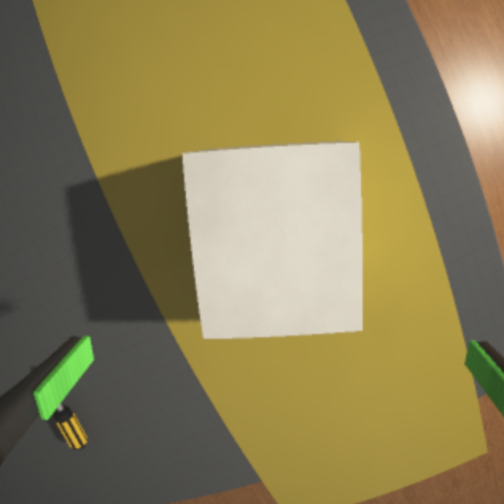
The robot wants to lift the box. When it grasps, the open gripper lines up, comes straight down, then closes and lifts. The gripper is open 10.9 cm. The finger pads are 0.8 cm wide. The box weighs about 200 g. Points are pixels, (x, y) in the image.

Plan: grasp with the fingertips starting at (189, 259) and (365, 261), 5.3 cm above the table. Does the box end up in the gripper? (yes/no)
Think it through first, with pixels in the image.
Way in: clear.
The fingers overlap it by 2.8 cm from their tips.
Width at the pads: 9.3 cm
Once gripped, the pads press on it head-on.
Weight: about 200 g
Center of mass: (277, 230), 1.6 cm horizontally from the middle of where it's gripped
The pads can hold that.
Answer: yes
